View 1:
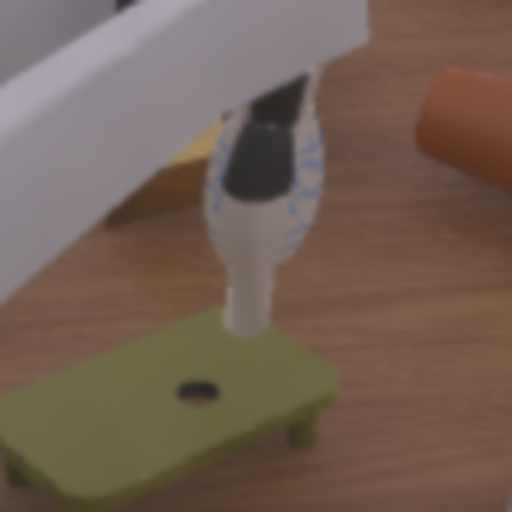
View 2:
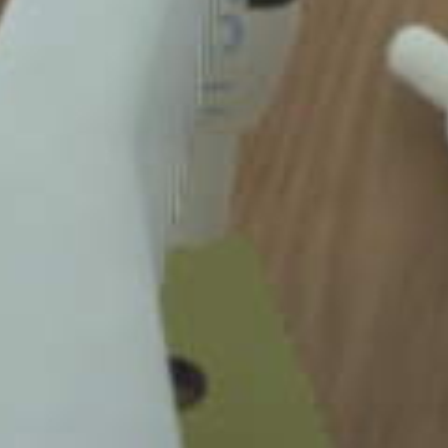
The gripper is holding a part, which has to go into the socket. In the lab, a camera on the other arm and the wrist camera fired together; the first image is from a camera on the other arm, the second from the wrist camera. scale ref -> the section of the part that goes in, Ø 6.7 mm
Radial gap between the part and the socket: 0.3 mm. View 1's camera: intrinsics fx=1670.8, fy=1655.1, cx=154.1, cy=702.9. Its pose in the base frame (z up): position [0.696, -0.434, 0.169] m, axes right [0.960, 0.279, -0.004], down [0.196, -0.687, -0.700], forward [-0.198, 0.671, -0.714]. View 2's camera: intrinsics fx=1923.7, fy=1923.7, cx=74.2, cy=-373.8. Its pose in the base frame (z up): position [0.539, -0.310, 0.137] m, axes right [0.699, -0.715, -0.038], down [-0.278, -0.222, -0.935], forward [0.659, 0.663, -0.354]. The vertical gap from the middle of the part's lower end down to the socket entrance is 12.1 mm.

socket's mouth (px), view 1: [198, 392]
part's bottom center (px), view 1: [245, 324]
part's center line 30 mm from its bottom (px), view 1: [268, 156]
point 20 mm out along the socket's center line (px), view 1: [200, 283]
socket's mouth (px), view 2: [167, 384]
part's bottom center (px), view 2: [189, 224]
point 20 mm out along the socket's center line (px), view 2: [162, 199]
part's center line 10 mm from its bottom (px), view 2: [200, 130]
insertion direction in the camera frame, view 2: [0.04, 0.93, 0.35]
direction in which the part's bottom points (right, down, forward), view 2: [-0.08, 0.94, 0.34]
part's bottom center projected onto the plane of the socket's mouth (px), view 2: [191, 331]
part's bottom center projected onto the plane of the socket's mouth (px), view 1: [242, 389]
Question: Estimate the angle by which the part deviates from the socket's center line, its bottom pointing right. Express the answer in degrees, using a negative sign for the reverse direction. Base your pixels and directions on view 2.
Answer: -7
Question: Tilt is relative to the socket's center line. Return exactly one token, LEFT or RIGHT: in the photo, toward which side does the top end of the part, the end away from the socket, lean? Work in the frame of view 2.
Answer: RIGHT
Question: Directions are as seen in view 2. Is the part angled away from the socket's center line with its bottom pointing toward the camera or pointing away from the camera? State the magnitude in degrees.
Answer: toward, 1 deg
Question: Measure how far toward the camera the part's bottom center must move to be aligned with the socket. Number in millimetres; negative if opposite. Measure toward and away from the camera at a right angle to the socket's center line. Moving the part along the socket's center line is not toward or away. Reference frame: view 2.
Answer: 6.8
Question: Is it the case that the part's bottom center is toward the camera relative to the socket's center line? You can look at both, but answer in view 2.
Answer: no
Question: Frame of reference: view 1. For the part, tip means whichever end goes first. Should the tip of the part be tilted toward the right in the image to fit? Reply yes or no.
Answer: yes
